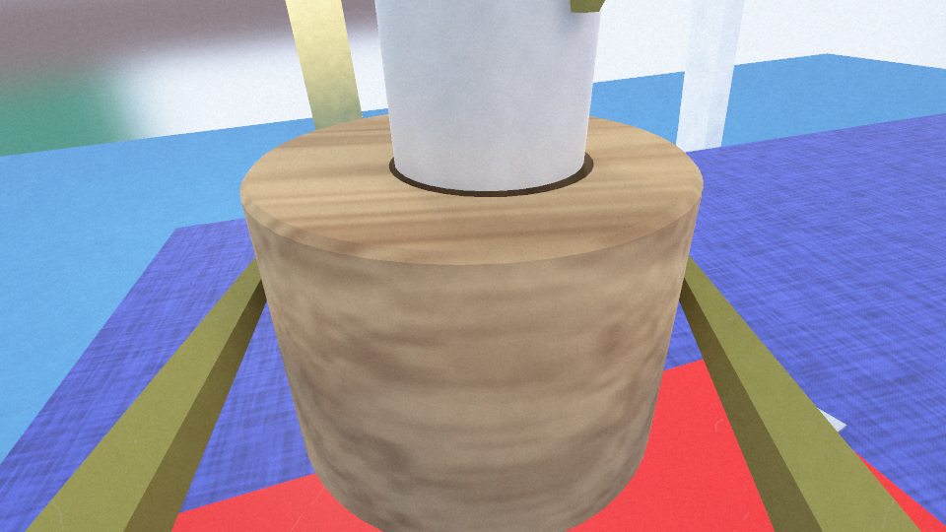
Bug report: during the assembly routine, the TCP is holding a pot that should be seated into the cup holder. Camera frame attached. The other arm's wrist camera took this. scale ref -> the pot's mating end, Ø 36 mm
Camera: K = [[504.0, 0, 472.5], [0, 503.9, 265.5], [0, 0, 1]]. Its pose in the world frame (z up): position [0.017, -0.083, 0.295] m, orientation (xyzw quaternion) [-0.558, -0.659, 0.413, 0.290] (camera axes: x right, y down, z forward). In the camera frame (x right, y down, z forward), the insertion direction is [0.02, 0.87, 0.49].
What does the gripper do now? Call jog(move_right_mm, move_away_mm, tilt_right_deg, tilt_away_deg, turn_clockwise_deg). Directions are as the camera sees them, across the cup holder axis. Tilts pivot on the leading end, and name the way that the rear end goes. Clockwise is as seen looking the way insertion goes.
jog(0.4, 0.0, 0, 0, 0)

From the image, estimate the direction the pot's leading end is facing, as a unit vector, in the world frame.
[0.02, -0.06, -1.00]

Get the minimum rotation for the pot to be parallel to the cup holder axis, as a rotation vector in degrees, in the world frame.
[0, 0, 0]
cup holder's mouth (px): [490, 159]
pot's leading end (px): [488, 157]
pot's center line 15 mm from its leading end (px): [488, 75]
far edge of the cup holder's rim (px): [490, 133]
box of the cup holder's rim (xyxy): [389, 133, 593, 197]
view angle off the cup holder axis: 72.5°
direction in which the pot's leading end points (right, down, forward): [0.02, 0.87, 0.49]

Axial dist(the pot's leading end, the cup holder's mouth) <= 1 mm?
yes
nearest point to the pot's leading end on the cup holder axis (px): [490, 157]
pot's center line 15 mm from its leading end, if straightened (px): [488, 75]
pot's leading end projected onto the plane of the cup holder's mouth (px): [488, 159]
